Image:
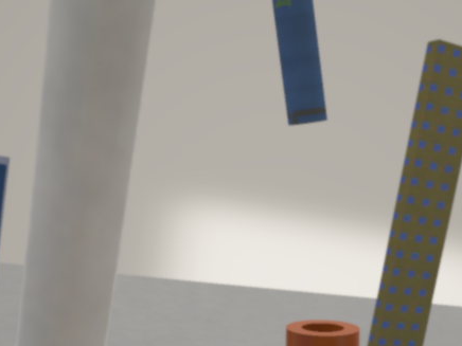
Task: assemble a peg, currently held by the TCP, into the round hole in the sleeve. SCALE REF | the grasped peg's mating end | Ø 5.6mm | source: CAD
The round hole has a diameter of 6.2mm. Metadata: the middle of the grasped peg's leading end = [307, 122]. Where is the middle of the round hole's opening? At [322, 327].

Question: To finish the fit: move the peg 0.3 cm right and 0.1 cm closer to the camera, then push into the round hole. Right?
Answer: No. Tilt the peg's tail end 8.3 degrees right and 4.1 degrees farther from the camera, pivoting on its tip. Then make that move, and push it straight in.
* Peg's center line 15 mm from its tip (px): [294, 14]
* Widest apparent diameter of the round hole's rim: 43 px
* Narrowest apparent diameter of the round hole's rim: 9 px
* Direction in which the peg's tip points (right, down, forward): [0.13, 0.98, 0.16]
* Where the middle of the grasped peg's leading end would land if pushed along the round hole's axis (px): [304, 325]
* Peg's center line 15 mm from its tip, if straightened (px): [309, 14]
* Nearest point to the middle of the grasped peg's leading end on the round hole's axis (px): [327, 121]
